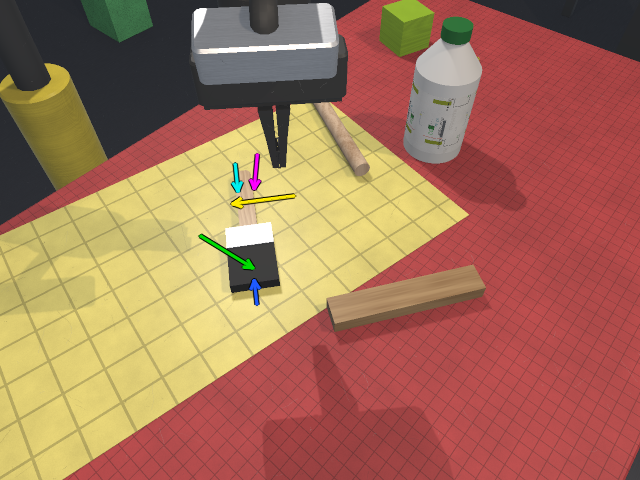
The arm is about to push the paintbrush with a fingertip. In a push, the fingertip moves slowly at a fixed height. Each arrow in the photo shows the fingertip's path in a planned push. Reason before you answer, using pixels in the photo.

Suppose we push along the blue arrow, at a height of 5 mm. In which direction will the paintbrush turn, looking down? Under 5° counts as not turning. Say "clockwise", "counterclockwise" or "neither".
Center of mass: (249, 234)
Path: (256, 304) to (254, 280)
The line of the push goes through the center of mass.
That leaves almost no lever to turn it.
Answer: neither
